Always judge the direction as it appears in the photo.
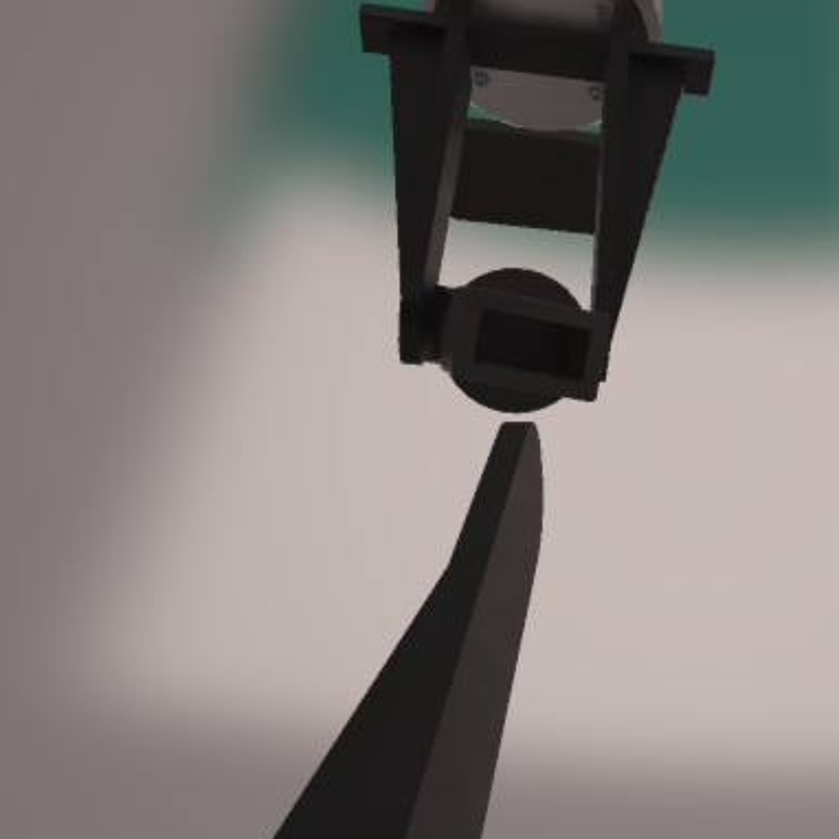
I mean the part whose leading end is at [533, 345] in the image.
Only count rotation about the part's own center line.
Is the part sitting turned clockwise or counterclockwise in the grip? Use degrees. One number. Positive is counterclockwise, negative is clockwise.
-6
